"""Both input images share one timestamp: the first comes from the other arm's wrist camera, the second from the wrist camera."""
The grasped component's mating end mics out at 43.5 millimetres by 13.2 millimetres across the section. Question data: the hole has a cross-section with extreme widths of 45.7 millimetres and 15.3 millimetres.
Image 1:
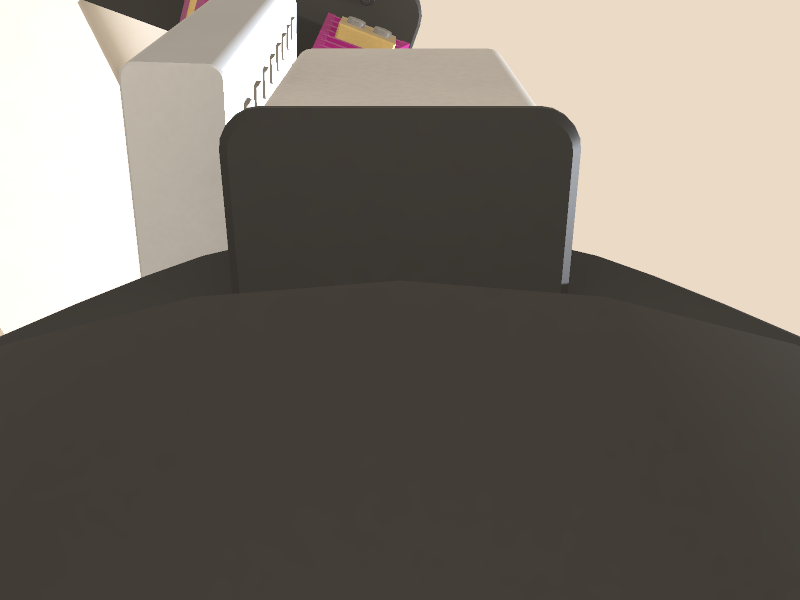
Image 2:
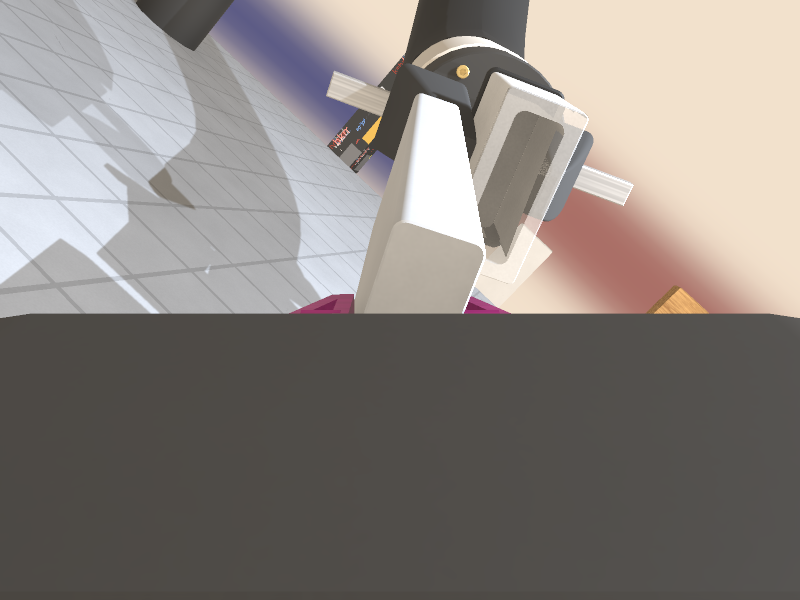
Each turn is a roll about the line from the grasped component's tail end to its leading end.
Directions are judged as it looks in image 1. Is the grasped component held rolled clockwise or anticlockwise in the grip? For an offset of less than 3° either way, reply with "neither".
Anticlockwise
